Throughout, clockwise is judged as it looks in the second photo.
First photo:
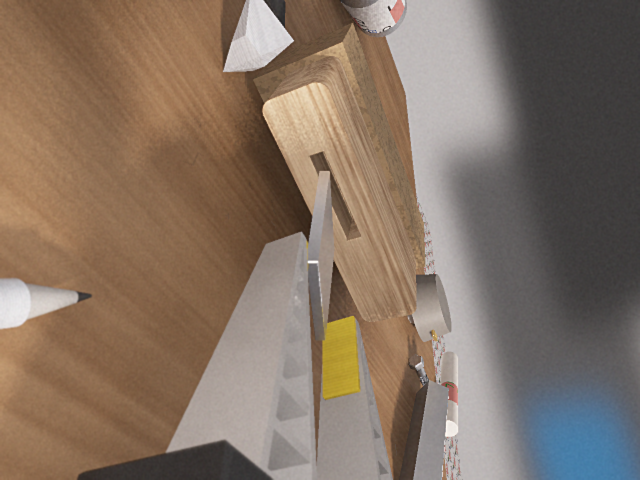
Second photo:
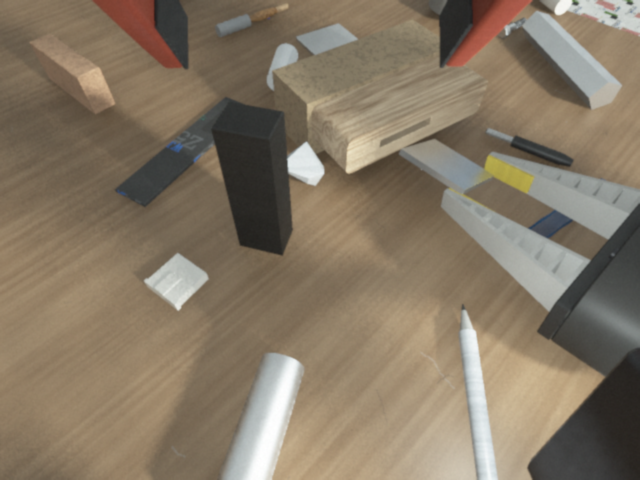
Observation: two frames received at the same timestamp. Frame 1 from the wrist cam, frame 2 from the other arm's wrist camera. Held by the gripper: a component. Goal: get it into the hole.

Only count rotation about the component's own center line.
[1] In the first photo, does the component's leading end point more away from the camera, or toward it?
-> Away
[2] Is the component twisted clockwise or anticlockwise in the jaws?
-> Clockwise
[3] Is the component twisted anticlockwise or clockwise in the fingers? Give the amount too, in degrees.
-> Clockwise, 20.6°
